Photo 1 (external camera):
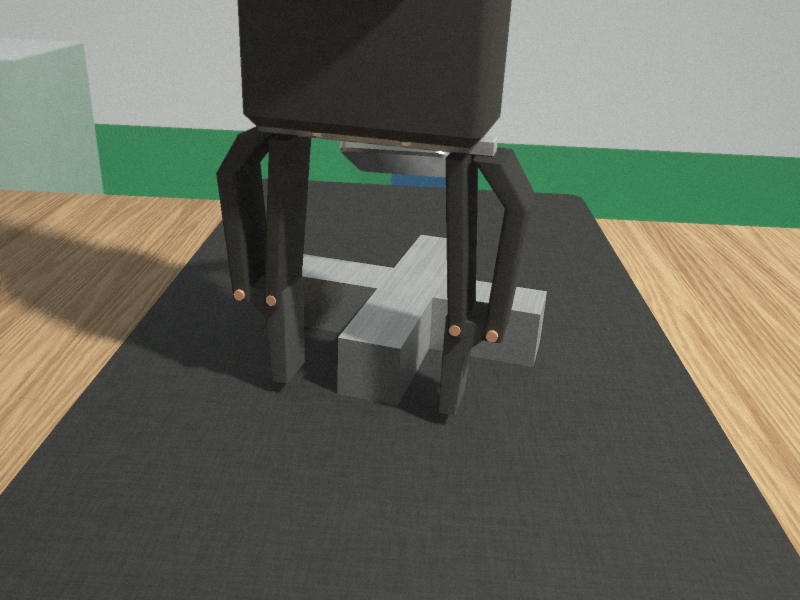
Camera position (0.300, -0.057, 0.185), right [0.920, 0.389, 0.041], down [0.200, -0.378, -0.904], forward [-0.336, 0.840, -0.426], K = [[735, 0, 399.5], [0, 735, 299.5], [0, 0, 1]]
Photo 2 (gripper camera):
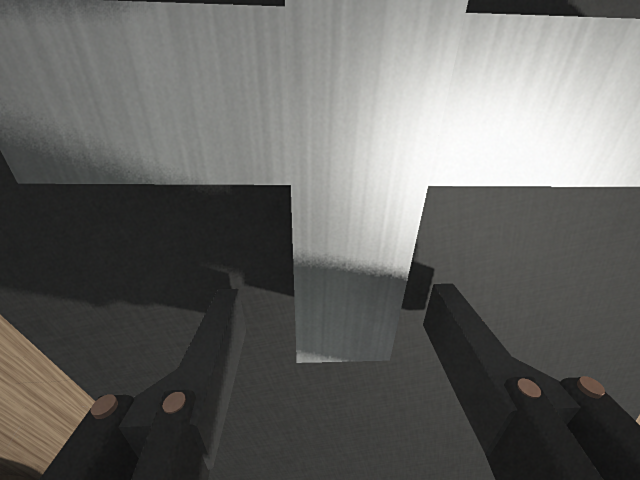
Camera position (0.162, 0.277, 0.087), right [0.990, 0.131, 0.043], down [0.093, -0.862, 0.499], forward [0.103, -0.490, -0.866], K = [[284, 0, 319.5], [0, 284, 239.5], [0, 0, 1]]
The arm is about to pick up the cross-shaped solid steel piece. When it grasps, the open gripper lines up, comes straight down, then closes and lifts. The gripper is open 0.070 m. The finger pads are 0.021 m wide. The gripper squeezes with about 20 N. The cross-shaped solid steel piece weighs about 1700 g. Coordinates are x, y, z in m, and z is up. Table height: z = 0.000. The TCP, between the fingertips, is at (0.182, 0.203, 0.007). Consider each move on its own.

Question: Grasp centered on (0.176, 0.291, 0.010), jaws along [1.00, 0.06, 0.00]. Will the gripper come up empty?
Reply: Yes.

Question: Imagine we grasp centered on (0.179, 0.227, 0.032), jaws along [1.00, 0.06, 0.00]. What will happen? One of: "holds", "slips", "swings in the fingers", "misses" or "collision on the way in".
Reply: misses

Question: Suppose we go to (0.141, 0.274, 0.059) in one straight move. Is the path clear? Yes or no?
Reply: Yes

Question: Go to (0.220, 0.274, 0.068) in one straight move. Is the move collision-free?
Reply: Yes.

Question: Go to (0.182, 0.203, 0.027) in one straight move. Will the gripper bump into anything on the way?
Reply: No
